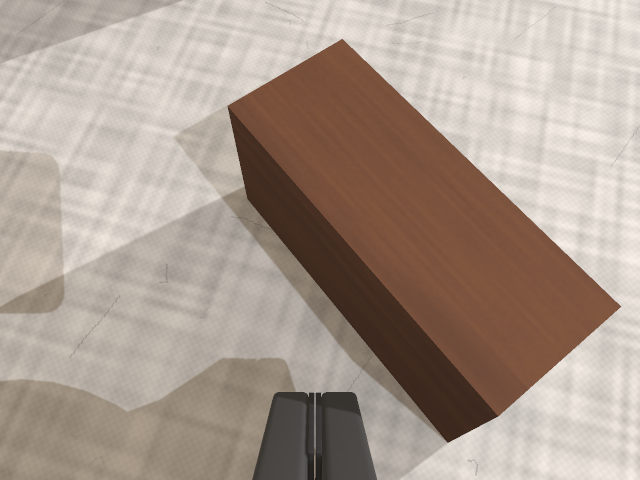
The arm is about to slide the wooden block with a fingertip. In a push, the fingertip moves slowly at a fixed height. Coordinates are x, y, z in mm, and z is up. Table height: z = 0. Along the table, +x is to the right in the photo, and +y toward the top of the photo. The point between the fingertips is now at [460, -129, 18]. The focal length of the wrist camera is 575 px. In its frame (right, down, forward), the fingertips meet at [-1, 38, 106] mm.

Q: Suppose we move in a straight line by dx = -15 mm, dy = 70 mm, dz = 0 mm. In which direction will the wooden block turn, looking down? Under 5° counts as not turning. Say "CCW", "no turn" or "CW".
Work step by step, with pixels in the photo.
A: The push goes from [314, 447] to [252, 133].
In the photo, it goes mostly up.
The center of mass is at [395, 241].
The push's line passes left of the center of mass.
Pushing up, left of the center of mass, turns it clockwise.
Answer: CW
